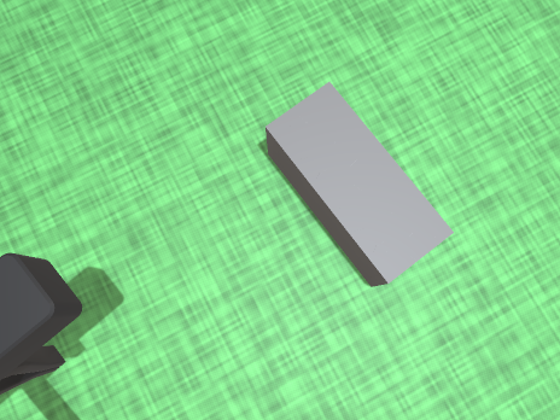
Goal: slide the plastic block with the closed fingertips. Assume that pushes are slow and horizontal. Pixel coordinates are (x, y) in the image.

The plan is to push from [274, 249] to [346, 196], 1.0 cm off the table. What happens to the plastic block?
It slides along with almost no turn.

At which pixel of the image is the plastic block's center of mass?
[351, 189]

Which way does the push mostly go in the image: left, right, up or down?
right
